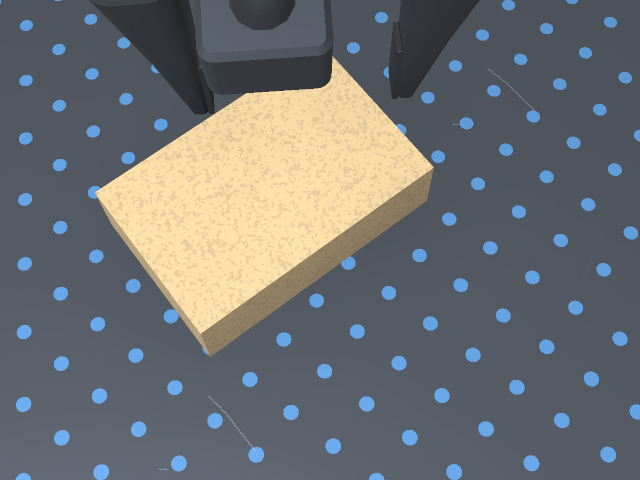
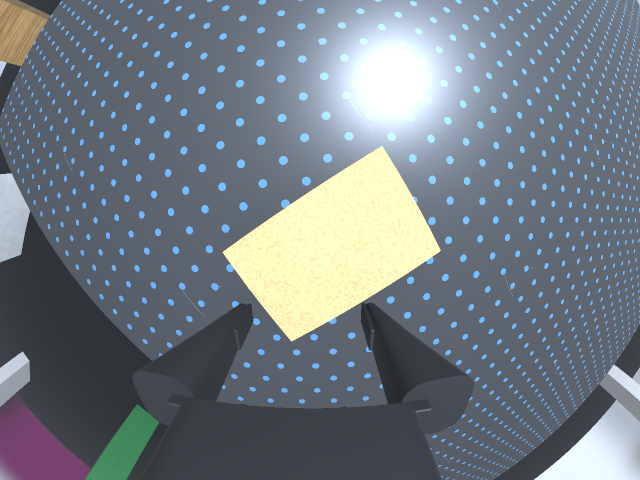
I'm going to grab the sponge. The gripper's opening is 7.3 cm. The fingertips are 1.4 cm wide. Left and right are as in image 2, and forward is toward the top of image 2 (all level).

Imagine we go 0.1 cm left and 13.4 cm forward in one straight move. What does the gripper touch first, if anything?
The sponge
